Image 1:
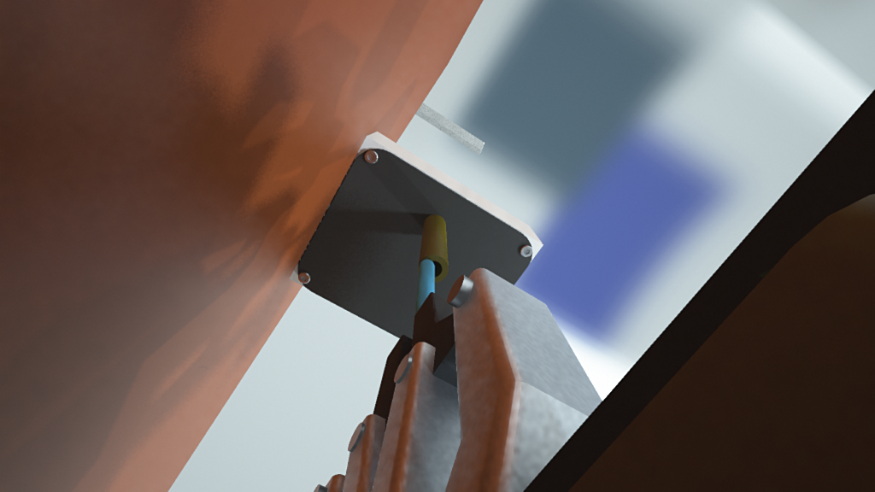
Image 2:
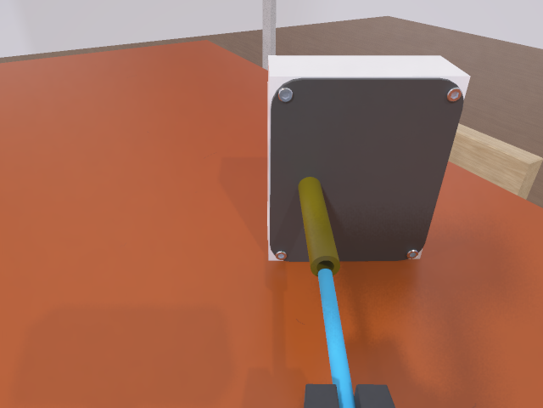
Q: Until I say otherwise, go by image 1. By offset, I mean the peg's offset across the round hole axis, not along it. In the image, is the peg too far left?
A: Yes
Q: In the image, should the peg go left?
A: No
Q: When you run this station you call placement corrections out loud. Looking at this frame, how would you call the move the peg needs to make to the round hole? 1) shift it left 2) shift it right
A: 2
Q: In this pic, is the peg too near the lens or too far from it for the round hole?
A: Too near
